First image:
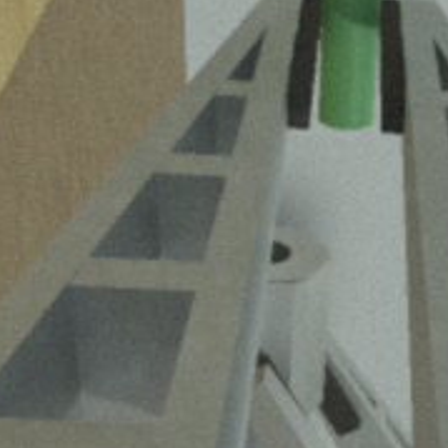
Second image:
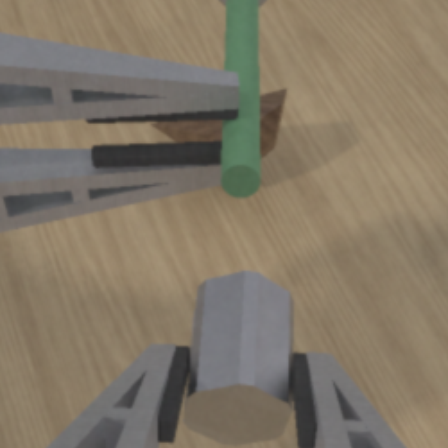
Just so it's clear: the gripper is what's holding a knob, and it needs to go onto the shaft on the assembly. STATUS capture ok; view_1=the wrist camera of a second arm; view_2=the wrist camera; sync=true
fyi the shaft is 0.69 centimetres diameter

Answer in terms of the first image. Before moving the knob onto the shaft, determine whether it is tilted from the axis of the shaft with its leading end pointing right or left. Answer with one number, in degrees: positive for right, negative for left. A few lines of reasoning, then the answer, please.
Leading end at [264, 251]
10 mm back along its center line: [262, 318]
If it were straight, that would be at [263, 316]
The difference has a component of 1.2 px left
At about 7.44 px/mm, that's 1.2 / 7.44 = 0.2 mm
Its back end leans asin(0.2 / 10) = 1° that way, so its leading end points right
=> 1
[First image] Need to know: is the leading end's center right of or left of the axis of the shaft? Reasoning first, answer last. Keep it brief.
Leading end at [264, 251], shaft at [345, 119]
Gap along the axis ≈ 19.5 mm
Pushed straight on, it lands at [267, 113]
Its miss has a component of 78.6 px left
Scale that way ≈ 8.13 px/mm
Offset = 78.6 / 8.13 = 9.7 mm
=> Left
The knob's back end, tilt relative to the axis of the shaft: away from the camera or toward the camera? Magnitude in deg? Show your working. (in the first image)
Leading end at [264, 251]
10 mm back along its center line: [262, 318]
If it were straight, that would be at [263, 316]
The difference has a component of 1.4 px toward the camera
At about 4.02 px/mm, that's 1.4 / 4.02 = 0.3 mm
Its back end leans asin(0.3 / 10) = 2° that way, so its leading end points away from the camera
=> Toward, 2°
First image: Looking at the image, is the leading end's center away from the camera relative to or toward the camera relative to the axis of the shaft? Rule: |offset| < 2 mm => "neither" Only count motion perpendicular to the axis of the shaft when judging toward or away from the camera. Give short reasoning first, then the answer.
The first image: leading end at [264, 251], shaft at [345, 119]
The second image: leading end at [242, 306], shaft at [240, 181]
Let g be the gap along the axis, d the offset away from the first image's camera, and s the offset to the right in the first image
s ≈ -9.7 mm
In the first image it looks 17.9 mm out along the axis: 0.93 g - 0.36 d - 0.01 s = 17.9
In the second image it looks 0.6 mm across the axis (right is positive): 1.0 d + 0.07 s = 0.6
Solving: g = 19.6 mm, d = 1.3 mm
=> neither
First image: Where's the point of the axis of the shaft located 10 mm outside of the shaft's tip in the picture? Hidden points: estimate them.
[341, 193]
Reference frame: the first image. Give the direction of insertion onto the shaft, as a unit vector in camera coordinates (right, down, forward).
[0.06, -0.91, -0.41]
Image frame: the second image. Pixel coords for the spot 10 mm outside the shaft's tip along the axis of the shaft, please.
[240, 222]
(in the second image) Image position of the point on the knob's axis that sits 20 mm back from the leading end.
[237, 402]
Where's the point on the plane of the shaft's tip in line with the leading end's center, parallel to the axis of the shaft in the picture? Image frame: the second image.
[243, 226]
